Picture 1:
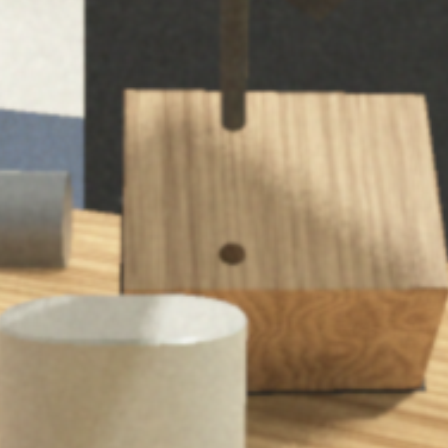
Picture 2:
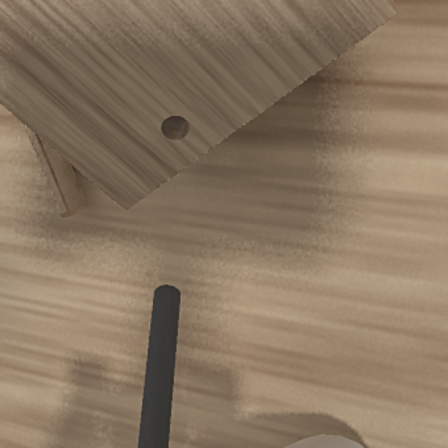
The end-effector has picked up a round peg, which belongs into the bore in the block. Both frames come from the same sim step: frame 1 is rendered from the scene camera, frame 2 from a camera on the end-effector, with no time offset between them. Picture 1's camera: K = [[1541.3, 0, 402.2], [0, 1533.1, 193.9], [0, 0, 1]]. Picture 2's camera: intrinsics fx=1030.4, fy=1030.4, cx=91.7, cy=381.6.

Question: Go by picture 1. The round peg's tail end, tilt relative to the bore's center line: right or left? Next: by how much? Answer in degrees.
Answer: Left, 3°
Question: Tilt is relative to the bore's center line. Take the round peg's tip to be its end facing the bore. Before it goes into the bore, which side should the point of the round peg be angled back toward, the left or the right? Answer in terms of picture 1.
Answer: It should be angled back toward the left.
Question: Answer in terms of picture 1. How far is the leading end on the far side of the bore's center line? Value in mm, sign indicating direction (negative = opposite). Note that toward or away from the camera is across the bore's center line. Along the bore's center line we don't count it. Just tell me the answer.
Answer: -2
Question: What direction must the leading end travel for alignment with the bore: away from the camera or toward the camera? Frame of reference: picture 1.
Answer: Away
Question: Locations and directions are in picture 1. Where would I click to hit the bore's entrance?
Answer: (232, 254)
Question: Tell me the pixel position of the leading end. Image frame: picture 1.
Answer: (233, 122)
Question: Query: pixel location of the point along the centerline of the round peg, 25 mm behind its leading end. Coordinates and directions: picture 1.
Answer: (234, 22)
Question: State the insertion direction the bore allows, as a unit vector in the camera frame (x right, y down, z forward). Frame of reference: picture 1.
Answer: [-0.14, 0.60, 0.79]
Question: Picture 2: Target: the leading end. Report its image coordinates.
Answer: (167, 294)
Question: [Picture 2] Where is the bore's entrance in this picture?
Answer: (175, 128)
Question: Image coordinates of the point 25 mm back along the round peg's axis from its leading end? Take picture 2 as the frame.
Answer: (156, 414)
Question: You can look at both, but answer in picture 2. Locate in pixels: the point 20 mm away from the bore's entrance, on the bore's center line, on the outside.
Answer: (173, 194)
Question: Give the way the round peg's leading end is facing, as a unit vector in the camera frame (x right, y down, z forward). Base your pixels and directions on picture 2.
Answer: [0.11, -0.76, 0.64]
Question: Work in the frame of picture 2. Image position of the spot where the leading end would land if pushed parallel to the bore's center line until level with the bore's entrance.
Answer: (172, 139)
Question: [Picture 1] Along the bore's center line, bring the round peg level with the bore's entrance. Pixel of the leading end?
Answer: (221, 260)
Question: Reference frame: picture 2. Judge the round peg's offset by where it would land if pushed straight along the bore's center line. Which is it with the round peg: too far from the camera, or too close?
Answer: Too far from the camera, 3 mm.
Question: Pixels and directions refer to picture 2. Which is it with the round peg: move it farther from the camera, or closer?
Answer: Move it closer to the camera, 3 mm.
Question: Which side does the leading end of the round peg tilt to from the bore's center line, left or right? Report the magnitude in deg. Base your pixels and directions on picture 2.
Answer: Right, 2°
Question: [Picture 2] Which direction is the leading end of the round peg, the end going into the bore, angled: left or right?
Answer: right
